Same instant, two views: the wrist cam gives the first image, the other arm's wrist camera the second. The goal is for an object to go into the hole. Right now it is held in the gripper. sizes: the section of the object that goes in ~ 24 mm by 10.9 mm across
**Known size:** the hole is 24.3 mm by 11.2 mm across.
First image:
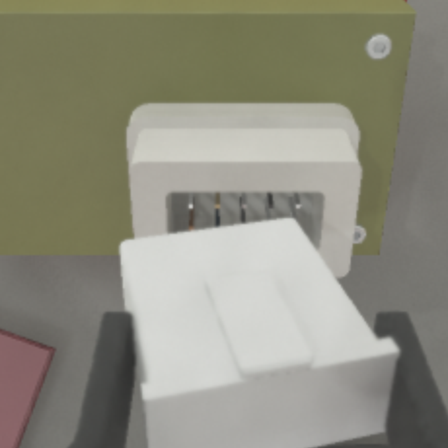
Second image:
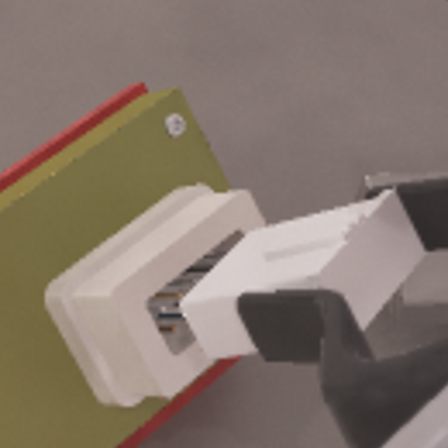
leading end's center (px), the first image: (210, 261)
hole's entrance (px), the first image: (244, 222)
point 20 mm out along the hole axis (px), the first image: (251, 307)
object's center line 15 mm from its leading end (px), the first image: (241, 335)
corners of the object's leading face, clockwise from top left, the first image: (118, 239), (296, 215), (291, 280), (124, 307)
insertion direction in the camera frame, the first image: [0.00, -0.48, 0.88]
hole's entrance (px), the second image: (207, 291)
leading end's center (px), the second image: (230, 294)
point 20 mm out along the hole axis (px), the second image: (286, 288)
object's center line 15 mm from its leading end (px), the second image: (306, 277)
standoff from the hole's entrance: 13 mm
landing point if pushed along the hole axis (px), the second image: (180, 296)
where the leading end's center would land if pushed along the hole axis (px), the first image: (210, 209)
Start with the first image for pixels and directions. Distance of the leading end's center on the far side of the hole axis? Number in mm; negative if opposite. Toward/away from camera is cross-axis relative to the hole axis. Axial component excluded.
-3
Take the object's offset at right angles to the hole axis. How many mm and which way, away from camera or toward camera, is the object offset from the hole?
3 mm toward the camera.
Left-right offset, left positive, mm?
5 mm
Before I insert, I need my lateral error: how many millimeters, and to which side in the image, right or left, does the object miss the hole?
5 mm, left
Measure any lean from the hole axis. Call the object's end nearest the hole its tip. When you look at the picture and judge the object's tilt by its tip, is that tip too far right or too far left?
The tip is too far left.
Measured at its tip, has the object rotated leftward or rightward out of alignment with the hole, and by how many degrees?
Leftward, 14.1°
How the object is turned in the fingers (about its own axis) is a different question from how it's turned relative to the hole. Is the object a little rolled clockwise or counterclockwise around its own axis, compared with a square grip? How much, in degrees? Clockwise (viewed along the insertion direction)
0.1 deg counterclockwise
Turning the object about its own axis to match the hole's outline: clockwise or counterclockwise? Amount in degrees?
0.0 deg
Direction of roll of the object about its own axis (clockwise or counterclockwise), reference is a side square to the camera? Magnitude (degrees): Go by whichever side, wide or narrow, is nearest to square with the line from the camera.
18.2 deg clockwise
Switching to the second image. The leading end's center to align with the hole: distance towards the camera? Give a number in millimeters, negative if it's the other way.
-6
